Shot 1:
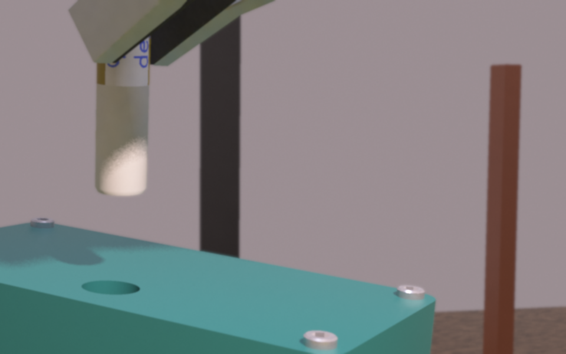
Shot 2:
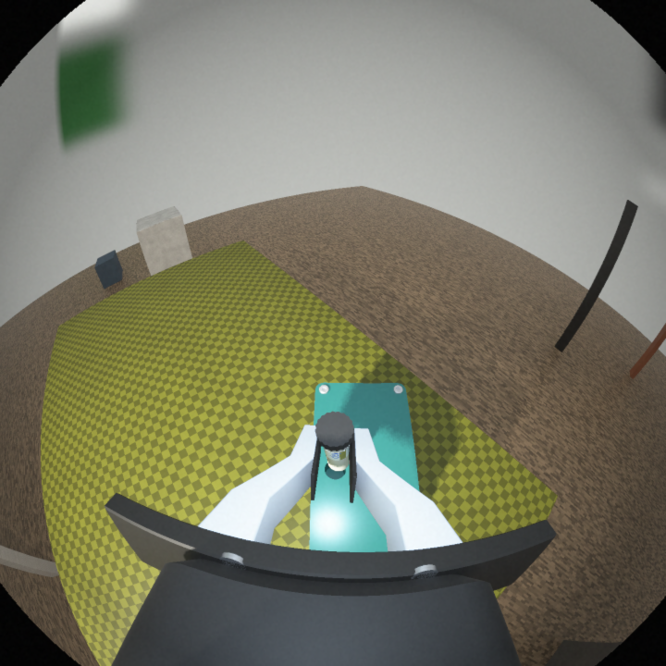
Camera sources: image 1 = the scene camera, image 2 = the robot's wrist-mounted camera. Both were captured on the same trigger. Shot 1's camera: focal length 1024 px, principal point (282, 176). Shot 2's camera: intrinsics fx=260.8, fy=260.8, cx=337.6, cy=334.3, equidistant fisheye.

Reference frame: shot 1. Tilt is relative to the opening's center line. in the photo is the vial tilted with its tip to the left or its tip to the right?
right
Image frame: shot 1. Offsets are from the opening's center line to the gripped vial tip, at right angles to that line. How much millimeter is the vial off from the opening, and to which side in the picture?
1 mm to the right
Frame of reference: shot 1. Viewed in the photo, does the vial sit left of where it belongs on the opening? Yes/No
No
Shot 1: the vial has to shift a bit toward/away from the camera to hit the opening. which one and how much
toward, 1 mm
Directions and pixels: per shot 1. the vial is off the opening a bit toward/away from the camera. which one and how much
away, 1 mm
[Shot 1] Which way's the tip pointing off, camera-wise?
Away from the camera.
